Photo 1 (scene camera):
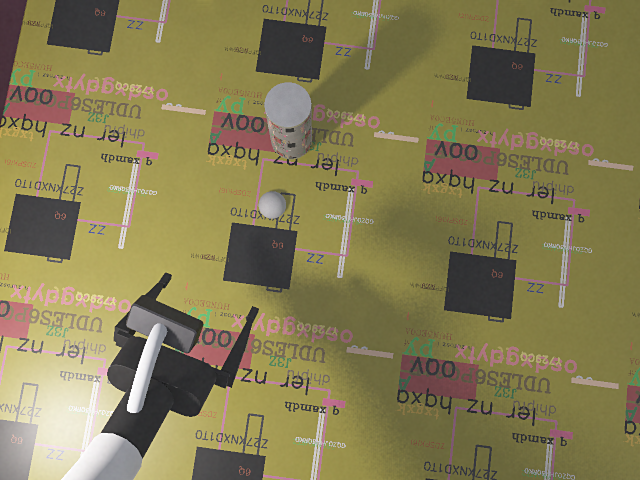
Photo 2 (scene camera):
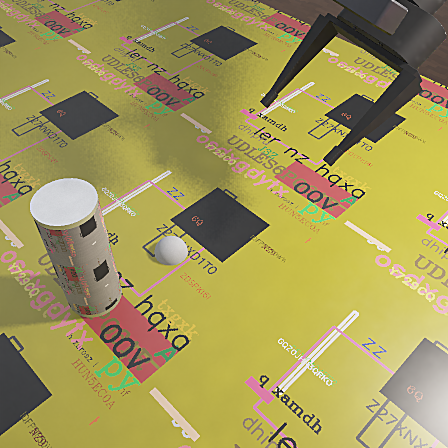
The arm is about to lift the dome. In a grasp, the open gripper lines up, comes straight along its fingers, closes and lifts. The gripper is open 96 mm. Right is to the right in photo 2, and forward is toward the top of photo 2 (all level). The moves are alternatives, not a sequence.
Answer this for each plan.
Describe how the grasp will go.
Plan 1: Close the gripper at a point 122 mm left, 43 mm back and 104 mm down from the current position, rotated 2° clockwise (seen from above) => A finger catches its edge, and pushes it aside.
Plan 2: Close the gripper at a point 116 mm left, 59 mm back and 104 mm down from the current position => It slips out of the fingers as they lift.
